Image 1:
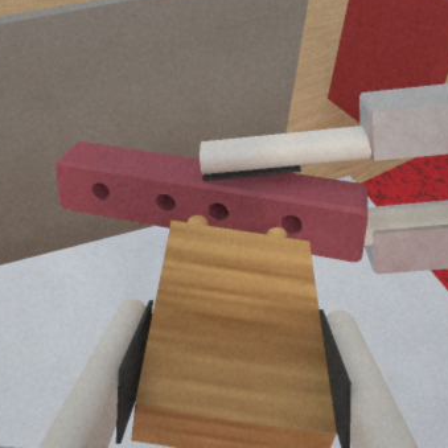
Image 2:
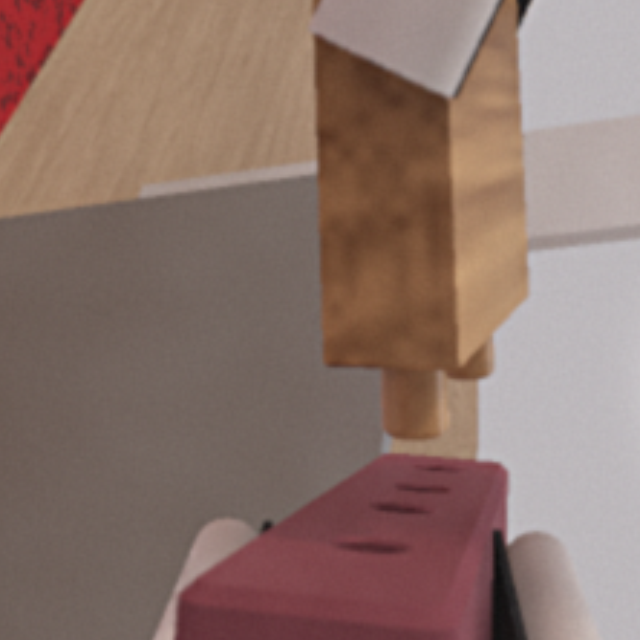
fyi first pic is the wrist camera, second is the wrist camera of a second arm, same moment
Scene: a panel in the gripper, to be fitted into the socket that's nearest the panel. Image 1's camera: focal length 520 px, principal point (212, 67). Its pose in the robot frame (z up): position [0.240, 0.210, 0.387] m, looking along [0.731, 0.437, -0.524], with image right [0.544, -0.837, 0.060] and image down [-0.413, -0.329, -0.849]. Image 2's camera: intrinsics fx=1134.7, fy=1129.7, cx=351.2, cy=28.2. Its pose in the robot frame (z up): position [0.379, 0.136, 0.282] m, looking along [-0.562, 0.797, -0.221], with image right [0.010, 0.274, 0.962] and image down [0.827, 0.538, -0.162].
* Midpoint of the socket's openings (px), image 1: (254, 218)
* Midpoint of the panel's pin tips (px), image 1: (237, 228)
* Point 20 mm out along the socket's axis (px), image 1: (242, 258)
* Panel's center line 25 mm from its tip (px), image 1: (235, 292)
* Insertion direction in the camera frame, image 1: [0.26, -0.35, 0.90]
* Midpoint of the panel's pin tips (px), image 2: (444, 401)
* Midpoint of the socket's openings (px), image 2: (388, 524)
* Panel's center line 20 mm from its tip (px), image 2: (437, 216)
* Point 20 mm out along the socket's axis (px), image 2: (399, 327)
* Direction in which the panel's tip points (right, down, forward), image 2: [0.03, 1.00, -0.08]
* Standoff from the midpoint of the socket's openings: 12.5 mm
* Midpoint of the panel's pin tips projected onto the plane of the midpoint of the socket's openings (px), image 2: (438, 524)
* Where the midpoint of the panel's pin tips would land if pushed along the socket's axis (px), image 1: (245, 204)
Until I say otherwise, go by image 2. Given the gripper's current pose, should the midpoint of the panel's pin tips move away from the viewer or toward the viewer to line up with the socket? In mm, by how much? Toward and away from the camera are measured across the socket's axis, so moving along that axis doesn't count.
2.8 mm toward
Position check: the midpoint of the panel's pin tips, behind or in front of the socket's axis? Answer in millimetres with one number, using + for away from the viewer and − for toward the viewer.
2.8
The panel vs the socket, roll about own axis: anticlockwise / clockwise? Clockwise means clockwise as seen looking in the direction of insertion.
Clockwise
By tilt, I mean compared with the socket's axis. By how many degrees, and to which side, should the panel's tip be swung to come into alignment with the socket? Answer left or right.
4.9 degrees, left
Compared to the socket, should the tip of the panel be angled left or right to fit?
Left.
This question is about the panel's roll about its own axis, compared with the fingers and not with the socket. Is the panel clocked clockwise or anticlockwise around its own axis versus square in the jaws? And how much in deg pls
7.8 degrees clockwise
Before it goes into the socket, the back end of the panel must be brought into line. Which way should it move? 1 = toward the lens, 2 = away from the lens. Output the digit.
2
